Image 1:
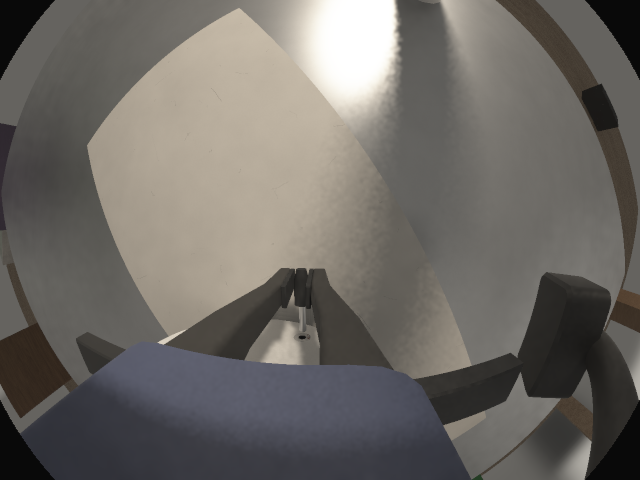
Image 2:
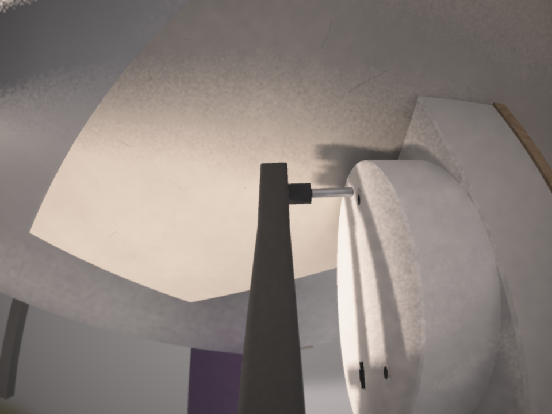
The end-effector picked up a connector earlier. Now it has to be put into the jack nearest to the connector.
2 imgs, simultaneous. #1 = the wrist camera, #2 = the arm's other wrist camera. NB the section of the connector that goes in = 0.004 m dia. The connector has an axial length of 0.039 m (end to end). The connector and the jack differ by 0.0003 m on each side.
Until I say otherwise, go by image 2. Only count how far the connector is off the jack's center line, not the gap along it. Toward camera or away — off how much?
2.2 mm away from the camera.
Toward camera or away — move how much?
2.2 mm toward the camera.
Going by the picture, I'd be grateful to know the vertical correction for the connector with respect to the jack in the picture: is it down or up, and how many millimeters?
Down, 3.4 mm
